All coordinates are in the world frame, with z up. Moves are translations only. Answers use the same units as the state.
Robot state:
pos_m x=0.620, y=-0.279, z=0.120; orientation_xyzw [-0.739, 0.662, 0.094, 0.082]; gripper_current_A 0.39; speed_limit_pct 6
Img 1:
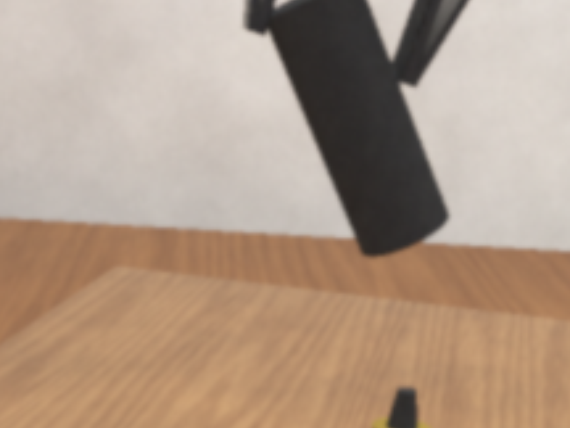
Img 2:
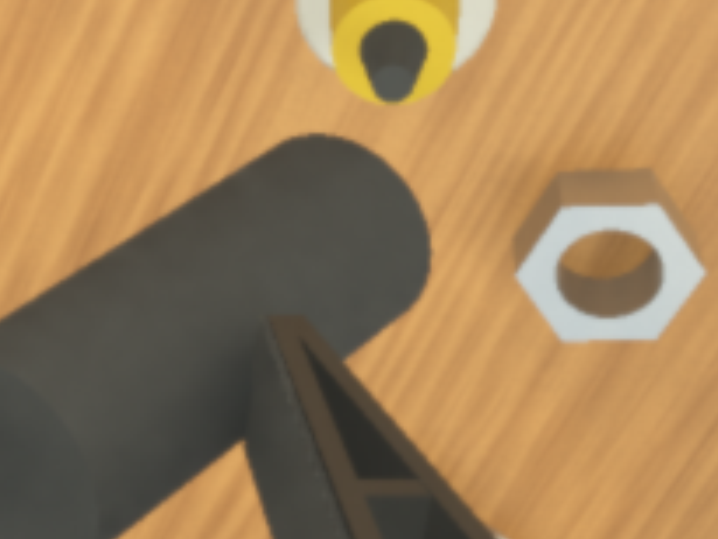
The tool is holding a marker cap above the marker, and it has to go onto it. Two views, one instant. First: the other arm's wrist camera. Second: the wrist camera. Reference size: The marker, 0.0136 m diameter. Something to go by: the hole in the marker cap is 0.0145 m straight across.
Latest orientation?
[-0.739, 0.662, 0.094, 0.082]

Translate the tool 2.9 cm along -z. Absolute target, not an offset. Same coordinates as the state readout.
x=0.620, y=-0.279, z=0.091
